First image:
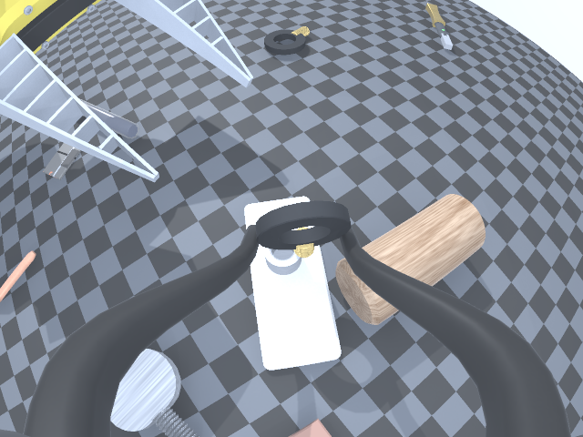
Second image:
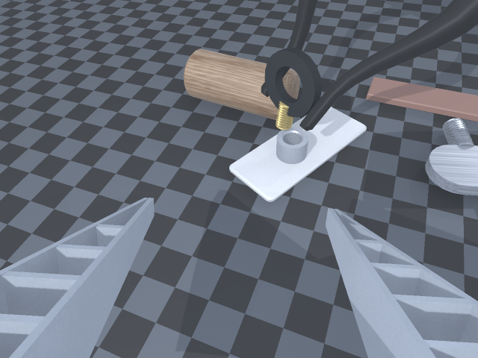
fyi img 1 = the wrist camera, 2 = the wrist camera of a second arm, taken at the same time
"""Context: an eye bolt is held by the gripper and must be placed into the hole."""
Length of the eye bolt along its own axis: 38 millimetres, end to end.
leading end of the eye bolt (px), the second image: (283, 125)
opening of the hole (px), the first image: (282, 248)

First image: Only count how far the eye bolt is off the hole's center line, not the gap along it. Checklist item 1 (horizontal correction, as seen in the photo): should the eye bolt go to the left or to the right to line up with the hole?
Left

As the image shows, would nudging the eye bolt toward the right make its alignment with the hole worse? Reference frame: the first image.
Yes

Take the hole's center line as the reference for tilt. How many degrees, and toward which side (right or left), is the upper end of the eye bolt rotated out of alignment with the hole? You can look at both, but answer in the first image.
2.3° to the left

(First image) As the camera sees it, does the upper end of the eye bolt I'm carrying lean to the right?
No
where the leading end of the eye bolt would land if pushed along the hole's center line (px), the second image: (283, 128)
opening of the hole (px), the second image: (292, 137)
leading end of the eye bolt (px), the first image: (304, 248)
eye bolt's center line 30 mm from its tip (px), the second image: (294, 68)
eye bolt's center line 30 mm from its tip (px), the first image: (302, 220)

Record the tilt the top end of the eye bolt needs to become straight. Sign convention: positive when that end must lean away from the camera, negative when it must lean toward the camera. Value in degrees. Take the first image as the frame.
6.9°

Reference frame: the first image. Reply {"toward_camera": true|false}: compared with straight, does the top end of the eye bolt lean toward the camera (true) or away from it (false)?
{"toward_camera": true}

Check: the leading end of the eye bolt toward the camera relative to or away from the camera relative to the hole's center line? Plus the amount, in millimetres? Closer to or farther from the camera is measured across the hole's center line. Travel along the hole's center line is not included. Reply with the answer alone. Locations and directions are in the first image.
toward, 0.7 mm

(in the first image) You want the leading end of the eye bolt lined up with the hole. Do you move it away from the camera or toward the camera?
away
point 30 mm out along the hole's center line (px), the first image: (279, 210)
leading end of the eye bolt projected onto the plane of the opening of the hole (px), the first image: (304, 249)
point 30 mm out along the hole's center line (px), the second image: (297, 82)
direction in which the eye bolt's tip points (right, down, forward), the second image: [-0.07, 0.69, 0.72]

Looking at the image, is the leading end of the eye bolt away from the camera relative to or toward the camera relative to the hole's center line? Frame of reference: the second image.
away

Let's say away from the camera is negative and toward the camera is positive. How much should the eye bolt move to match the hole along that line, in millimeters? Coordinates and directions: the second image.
+6.6 mm

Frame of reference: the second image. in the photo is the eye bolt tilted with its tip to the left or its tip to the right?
left

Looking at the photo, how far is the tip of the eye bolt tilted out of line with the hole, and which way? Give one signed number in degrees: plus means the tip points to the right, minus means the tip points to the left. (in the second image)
-6.7°

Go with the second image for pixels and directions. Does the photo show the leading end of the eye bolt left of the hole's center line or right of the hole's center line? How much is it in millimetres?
left, 4.7 mm

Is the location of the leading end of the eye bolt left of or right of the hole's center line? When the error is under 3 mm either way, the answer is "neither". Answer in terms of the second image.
left
